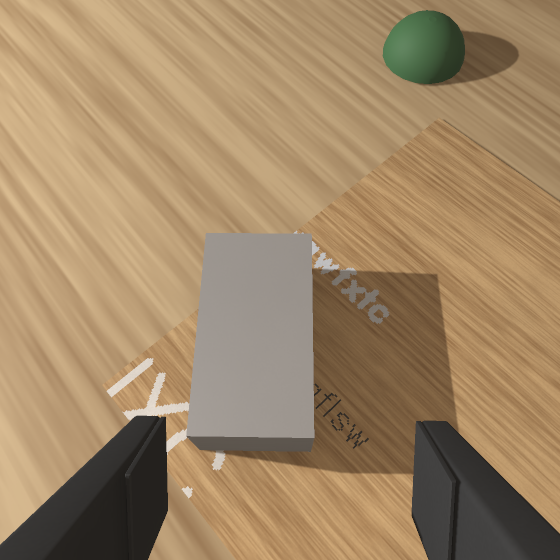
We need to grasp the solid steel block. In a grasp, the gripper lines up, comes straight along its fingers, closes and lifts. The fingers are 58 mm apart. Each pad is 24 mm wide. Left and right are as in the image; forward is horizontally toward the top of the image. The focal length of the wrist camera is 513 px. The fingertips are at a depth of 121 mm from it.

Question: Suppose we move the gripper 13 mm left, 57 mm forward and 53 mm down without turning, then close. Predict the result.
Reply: It's held firmly, and lifts cleanly.
